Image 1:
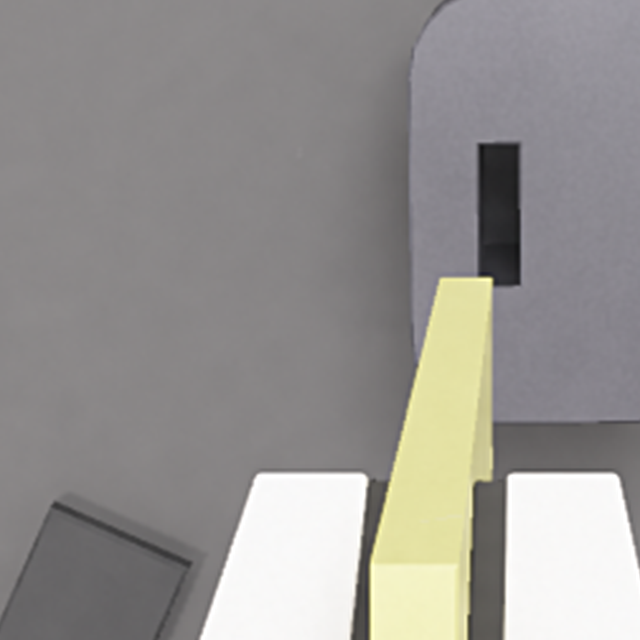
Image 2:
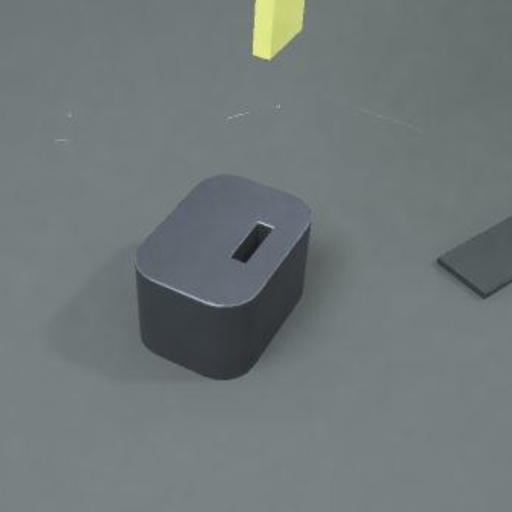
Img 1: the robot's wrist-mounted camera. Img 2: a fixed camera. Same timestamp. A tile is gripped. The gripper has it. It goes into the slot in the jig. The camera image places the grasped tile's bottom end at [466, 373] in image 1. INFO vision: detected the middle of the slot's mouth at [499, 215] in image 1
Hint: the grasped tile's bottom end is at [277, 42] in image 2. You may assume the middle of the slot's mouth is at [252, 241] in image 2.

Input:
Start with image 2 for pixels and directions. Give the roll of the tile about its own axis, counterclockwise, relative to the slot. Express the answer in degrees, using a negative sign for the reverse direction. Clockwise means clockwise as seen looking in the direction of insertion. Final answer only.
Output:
-1

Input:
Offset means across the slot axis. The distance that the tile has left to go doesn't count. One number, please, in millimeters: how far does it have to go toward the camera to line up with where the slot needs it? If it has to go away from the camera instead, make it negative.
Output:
+1.8 mm

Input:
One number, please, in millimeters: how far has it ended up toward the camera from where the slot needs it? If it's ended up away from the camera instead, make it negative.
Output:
-1.8 mm
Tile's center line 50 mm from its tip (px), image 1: [433, 597]
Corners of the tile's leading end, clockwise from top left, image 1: [440, 278], [492, 278], [492, 468], [440, 468]
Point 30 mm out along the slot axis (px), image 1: [496, 266]
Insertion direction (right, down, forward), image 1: [-0.01, -0.01, 1.00]
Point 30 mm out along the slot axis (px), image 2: [257, 153]
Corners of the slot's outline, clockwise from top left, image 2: [258, 221], [273, 227], [245, 262], [230, 256]
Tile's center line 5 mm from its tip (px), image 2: [279, 22]
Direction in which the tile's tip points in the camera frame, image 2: [-0.02, 0.72, 0.70]
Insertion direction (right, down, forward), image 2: [-0.01, 0.72, 0.70]
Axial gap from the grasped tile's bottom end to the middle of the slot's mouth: 60.4 mm
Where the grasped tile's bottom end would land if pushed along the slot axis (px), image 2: [264, 238]
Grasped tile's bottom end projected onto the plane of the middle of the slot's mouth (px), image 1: [481, 241]
